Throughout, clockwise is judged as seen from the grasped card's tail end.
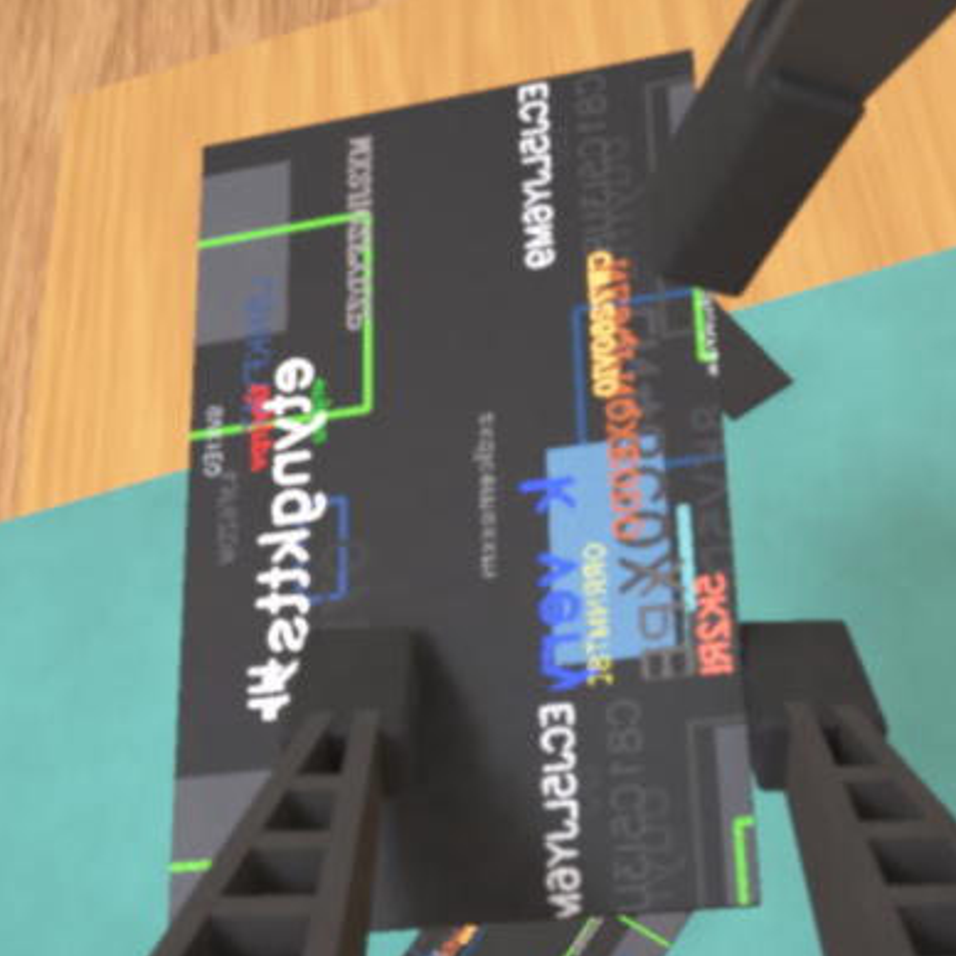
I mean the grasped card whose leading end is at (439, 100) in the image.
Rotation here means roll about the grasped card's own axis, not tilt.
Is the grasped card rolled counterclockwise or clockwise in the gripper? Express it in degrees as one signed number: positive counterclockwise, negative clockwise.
+15
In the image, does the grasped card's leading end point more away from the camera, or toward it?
away
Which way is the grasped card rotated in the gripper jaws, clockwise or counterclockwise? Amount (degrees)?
counterclockwise, 15°
